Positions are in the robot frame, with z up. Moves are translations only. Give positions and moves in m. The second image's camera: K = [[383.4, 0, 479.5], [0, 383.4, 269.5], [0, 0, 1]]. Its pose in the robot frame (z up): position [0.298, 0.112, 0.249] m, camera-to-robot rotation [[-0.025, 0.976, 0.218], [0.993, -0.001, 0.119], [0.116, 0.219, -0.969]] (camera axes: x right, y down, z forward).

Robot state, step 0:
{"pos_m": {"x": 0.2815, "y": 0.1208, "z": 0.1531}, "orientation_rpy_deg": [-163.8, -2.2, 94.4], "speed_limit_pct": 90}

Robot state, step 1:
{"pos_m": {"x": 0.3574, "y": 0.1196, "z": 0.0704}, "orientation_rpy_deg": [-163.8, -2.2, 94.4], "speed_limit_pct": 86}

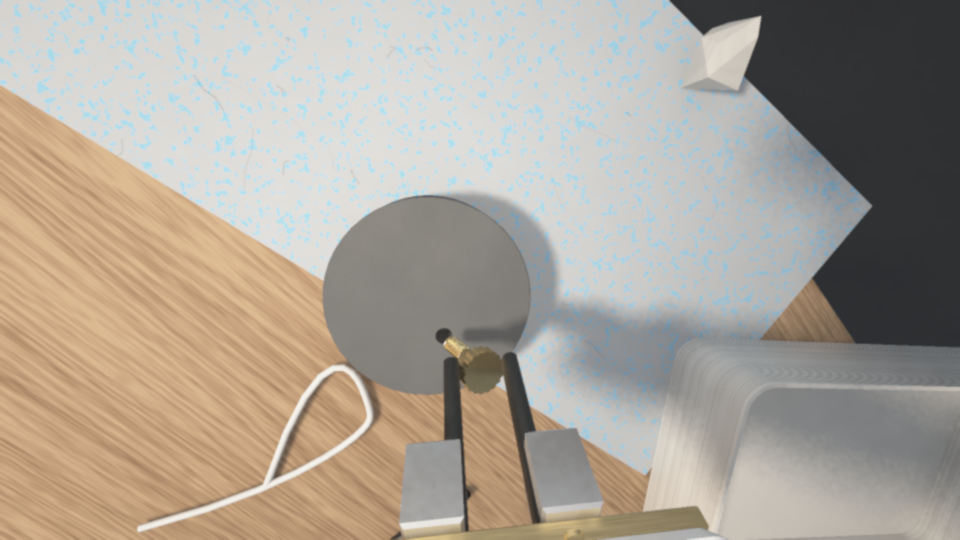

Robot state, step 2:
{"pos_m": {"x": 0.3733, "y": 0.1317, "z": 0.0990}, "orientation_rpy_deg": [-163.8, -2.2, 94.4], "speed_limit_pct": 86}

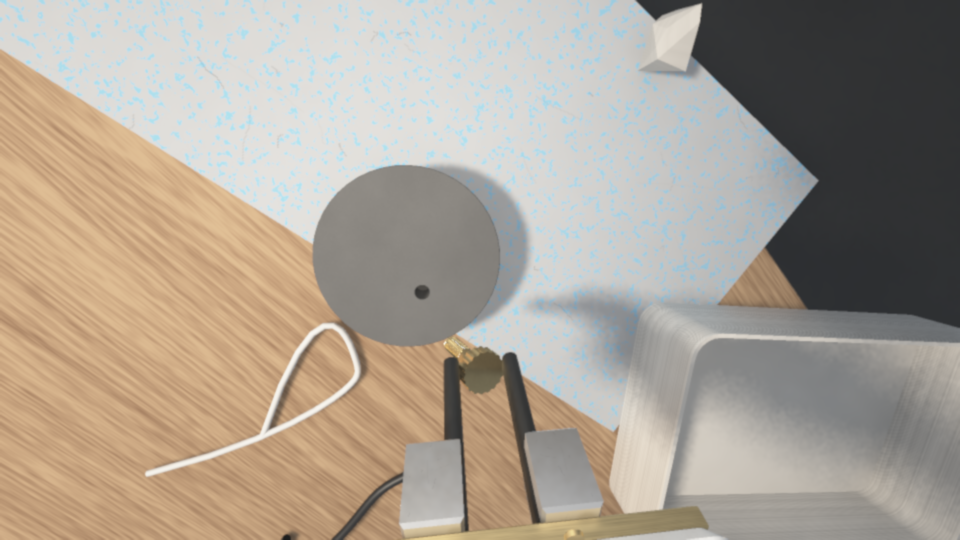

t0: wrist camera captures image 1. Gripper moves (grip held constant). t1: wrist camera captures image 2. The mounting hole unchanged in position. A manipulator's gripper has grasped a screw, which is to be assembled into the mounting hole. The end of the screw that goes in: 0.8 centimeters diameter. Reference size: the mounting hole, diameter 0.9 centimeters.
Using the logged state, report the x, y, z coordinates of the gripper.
{"x": 0.3733, "y": 0.1317, "z": 0.0990}
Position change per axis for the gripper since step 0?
{"x": 0.0918, "y": 0.0109, "z": -0.0541}
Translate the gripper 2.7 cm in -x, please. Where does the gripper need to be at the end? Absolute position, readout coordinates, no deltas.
{"x": 0.3463, "y": 0.1317, "z": 0.0990}
